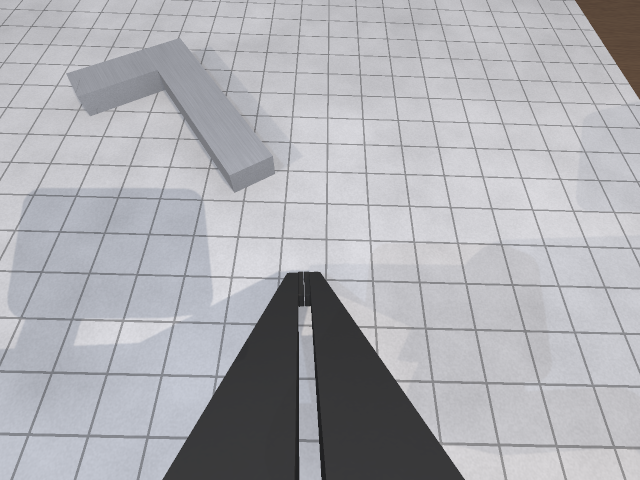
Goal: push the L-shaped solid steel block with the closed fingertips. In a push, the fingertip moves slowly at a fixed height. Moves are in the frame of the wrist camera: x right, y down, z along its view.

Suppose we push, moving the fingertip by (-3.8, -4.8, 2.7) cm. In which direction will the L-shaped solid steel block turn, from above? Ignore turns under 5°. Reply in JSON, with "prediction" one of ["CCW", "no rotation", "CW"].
{"prediction": "no rotation"}

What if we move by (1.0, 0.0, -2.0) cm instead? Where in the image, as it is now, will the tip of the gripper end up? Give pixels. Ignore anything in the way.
(334, 283)

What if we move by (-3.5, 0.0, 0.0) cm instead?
(206, 276)

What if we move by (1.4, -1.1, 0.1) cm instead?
(344, 246)

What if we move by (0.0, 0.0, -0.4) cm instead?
(303, 277)
